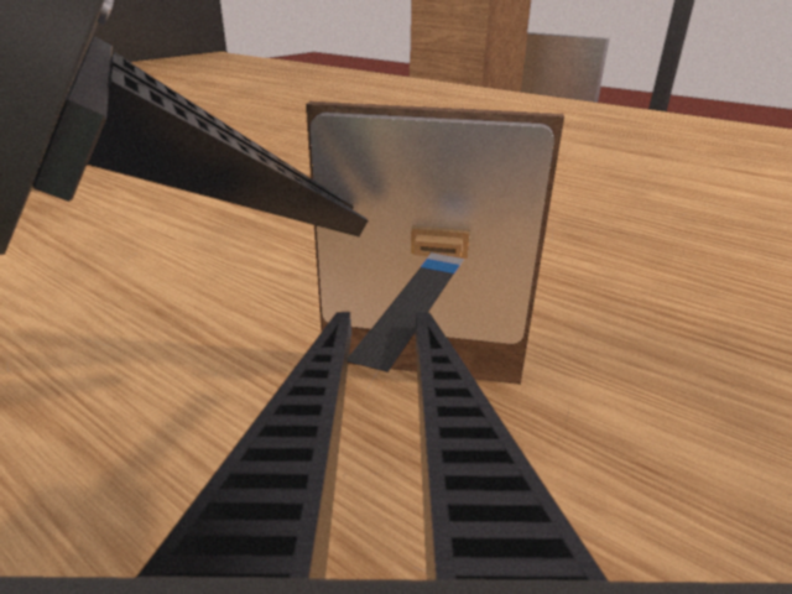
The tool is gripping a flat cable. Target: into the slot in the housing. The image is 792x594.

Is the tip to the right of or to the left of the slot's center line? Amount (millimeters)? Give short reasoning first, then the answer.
Tip at (447, 256), slot at (437, 250)
Gap along the axis ≈ 9.0 mm
Pushed straight in, it lands at (449, 244)
Its miss has a component of 10.4 px right
Scale that way ≈ 3.1 px/mm
Offset = 10.4 / 3.1 = 3.4 mm
=> Right, 3.4 mm
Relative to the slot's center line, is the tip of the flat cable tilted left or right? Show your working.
Tip at (447, 256)
50 mm back along its center line: (383, 344)
If it were straight, that would be at (426, 351)
The difference has a component of 44.4 px left
At about 4.28 px/mm, that's 44.4 / 4.28 = 10.4 mm
Its back end leans asin(10.4 / 50) = 12° that way, so its tip points right
=> Right
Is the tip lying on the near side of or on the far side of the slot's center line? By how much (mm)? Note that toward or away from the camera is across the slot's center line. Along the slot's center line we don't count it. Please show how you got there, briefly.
Tip at (447, 256), slot at (437, 250)
Gap along the axis ≈ 9.0 mm
Pushed straight in, it lands at (449, 244)
Its miss has a component of 8.2 px to the near side
Scale that way ≈ 2.81 px/mm
Offset = 8.2 / 2.81 = 2.9 mm
=> Near side, 2.9 mm
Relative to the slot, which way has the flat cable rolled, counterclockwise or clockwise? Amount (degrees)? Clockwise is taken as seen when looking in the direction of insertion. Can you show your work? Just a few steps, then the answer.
Across its tip, its midline runs from (431, 253) to (463, 259)
Matched to the slot, that would run from (431, 253) to (463, 259)
So it's rolled about 0°
=> 0 deg
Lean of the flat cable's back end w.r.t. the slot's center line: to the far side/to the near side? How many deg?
Far side, 2 deg
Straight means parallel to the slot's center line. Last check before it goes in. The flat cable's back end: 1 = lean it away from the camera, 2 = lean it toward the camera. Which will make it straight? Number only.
2
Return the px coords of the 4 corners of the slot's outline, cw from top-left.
(420, 246), (455, 249), (455, 254), (419, 251)
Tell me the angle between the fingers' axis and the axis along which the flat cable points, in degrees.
22 deg
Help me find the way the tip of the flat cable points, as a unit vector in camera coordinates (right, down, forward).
[0.38, -0.47, 0.80]
